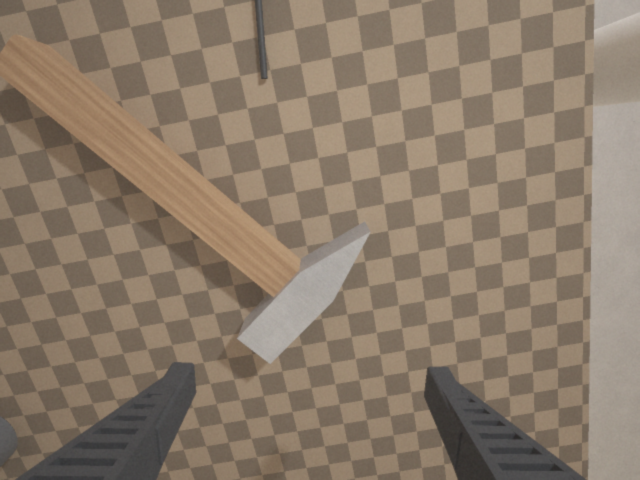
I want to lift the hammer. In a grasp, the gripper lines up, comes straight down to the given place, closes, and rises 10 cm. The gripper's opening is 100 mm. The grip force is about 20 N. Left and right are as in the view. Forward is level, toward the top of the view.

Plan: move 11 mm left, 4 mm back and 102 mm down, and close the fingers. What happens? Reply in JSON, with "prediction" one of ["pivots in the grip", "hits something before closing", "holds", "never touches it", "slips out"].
{"prediction": "holds"}

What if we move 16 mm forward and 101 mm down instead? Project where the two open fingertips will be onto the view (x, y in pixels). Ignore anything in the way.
(240, 265) and (385, 268)

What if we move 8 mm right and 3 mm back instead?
(215, 383) and (443, 387)
